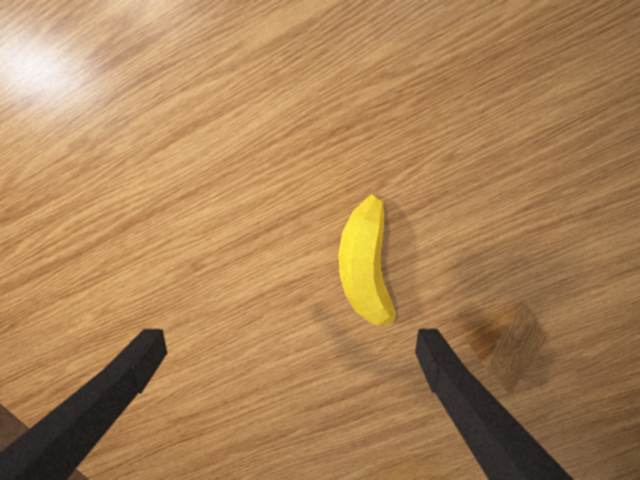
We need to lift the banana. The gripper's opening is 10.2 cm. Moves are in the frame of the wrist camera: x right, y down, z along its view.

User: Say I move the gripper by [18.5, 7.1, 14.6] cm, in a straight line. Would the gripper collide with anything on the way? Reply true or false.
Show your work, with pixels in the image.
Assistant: Path of the gripper's tip: [291, 341] to [517, 367]
Height above the table: 11.7 cm to 0.8 cm
Nothing is in the way.
Answer: false

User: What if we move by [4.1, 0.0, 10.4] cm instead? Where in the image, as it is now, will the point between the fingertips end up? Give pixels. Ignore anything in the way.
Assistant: [359, 295]

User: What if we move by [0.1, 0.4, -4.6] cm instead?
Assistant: [279, 415]

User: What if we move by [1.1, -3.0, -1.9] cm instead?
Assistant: [317, 273]
